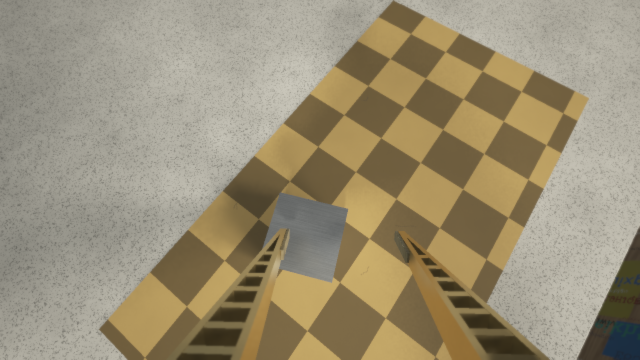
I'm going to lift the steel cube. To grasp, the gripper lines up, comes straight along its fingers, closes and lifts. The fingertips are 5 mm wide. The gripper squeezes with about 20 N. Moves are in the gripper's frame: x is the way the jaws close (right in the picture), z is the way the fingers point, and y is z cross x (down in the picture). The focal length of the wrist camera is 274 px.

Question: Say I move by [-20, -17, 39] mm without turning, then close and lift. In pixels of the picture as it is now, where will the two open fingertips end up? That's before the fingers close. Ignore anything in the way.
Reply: [266, 182] and [351, 184]

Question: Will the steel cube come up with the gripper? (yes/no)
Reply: no

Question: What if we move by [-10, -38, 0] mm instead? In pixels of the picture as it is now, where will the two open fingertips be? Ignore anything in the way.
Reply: [268, 164] and [380, 166]

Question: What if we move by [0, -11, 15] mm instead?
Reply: [292, 203] and [389, 205]
